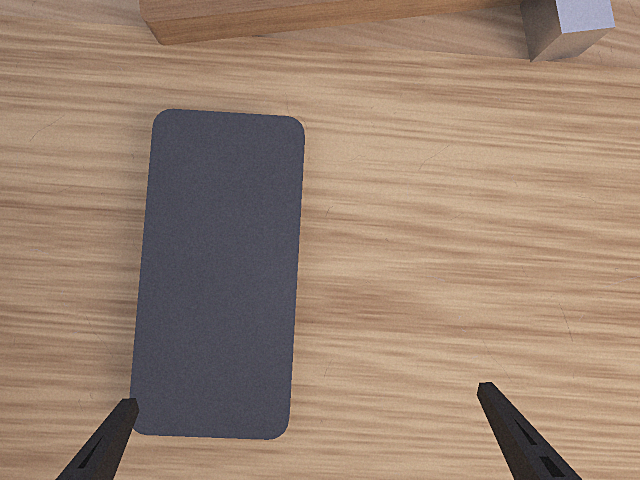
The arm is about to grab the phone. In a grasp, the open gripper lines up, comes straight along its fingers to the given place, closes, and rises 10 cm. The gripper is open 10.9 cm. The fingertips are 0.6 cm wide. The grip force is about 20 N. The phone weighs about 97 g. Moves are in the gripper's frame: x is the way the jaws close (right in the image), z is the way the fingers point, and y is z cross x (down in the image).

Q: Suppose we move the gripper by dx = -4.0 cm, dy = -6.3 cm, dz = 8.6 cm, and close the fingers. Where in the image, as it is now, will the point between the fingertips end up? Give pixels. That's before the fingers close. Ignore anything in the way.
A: [212, 143]

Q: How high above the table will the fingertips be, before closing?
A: 3.5 cm

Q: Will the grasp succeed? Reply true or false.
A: false

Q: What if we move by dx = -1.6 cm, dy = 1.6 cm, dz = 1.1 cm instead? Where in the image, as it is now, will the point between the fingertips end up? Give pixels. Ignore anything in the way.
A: [266, 406]
